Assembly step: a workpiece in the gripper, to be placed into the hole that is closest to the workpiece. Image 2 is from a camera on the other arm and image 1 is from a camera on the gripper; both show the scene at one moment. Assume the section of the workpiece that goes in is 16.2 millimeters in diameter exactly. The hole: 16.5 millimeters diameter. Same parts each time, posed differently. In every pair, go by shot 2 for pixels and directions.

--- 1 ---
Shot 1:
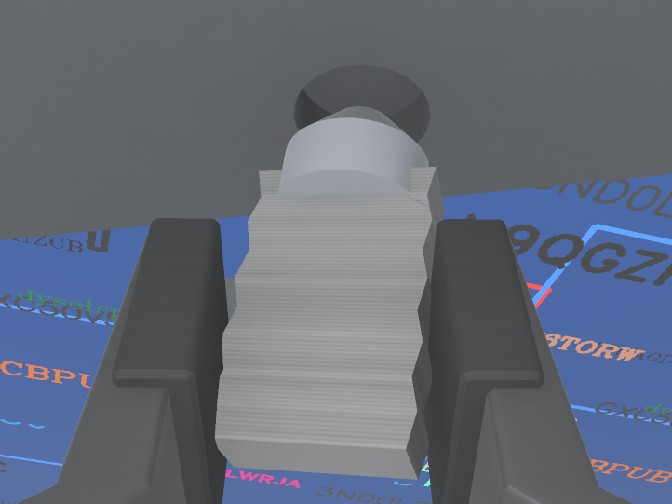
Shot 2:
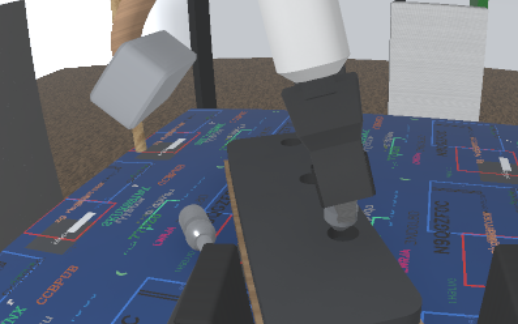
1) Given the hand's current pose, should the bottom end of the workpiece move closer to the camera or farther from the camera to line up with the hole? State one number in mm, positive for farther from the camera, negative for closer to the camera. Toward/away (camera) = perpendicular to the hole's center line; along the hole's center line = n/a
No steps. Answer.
0.0
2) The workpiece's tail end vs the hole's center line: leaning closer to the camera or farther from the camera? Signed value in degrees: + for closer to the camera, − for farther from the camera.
5
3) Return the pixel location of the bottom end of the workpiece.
(339, 226)
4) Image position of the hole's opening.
(343, 232)
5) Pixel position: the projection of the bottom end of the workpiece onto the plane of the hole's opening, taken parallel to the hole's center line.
(339, 232)
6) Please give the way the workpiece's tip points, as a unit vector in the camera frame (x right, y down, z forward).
[-0.12, 0.82, 0.56]

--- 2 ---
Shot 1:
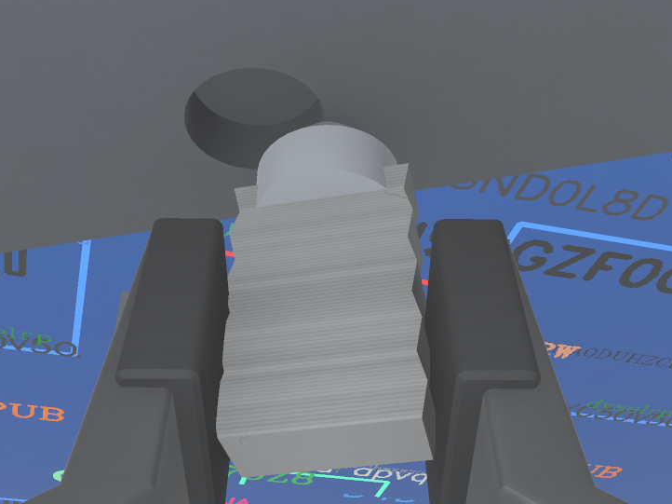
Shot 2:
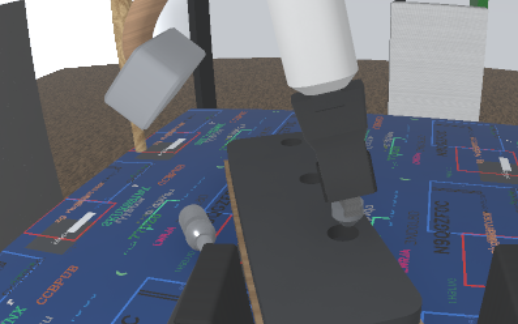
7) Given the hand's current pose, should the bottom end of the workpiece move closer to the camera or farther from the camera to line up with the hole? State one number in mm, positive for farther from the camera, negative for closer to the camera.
-8.8
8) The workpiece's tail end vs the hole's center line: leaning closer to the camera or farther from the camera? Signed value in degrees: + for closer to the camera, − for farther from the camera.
1
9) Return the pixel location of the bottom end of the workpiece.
(348, 223)
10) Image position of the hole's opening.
(343, 232)
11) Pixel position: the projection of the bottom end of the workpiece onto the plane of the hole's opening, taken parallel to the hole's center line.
(348, 223)
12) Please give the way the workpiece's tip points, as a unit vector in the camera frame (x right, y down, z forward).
[0.02, 0.86, 0.52]

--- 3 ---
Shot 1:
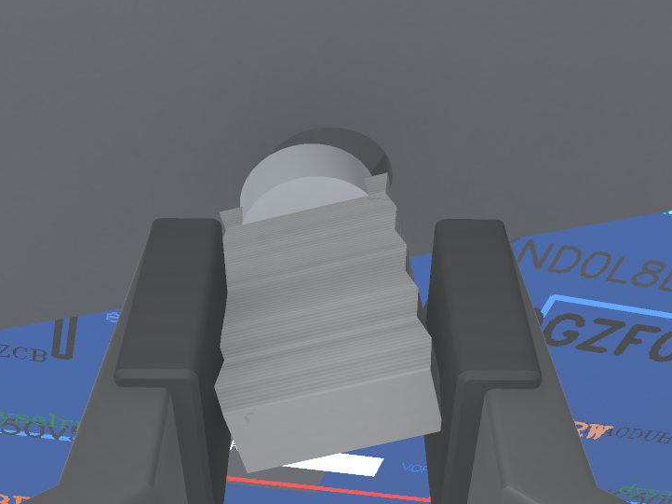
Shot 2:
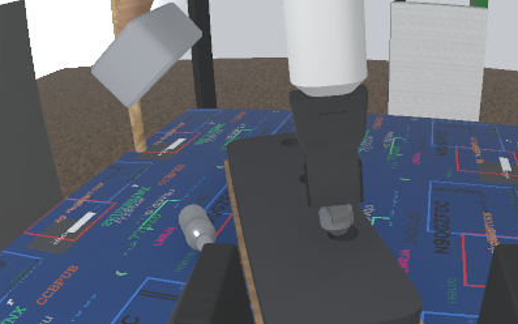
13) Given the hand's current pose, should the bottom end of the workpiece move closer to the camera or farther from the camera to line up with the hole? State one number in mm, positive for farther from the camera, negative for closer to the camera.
3.0
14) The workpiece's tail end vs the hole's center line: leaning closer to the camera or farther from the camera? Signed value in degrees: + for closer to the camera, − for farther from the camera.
-2
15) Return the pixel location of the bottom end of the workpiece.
(338, 232)
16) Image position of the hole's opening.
(343, 232)
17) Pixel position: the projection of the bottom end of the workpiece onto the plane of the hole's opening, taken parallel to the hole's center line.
(338, 235)
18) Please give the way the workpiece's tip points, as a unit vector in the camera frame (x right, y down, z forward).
[0.11, 0.88, 0.46]
